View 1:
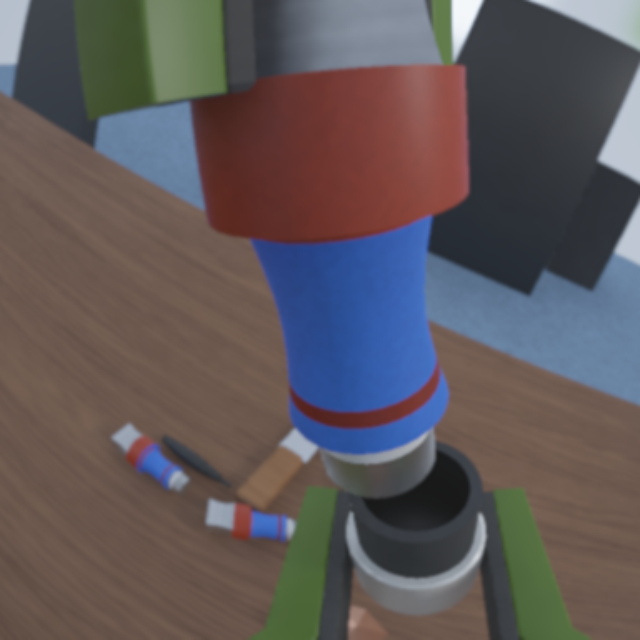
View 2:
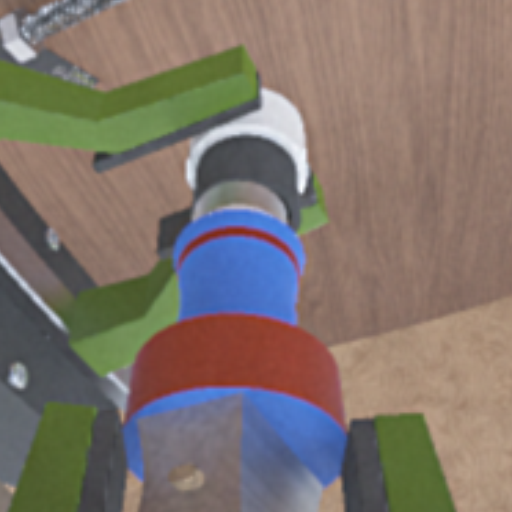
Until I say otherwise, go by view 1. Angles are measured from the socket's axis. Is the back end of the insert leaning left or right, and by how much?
Left, 5°
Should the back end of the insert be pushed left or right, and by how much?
Right, 5°
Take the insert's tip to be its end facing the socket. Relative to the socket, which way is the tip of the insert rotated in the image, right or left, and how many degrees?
Right, 5 degrees
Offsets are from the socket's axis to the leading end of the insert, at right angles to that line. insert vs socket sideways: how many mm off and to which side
4 mm, left
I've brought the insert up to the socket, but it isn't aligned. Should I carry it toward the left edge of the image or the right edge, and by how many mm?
The right edge, 4 mm
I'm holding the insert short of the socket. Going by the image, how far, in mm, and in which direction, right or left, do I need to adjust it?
4 mm, right
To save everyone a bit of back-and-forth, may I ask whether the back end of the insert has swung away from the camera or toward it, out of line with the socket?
Away
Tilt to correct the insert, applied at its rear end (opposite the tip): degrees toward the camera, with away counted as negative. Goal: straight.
3°
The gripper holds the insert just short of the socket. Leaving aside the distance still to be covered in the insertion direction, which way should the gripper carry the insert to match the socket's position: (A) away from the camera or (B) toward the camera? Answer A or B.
B
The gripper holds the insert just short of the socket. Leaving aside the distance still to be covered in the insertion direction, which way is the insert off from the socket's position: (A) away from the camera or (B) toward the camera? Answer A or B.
A
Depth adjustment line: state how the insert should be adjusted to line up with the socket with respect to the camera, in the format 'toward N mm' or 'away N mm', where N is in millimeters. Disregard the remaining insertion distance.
toward 1 mm
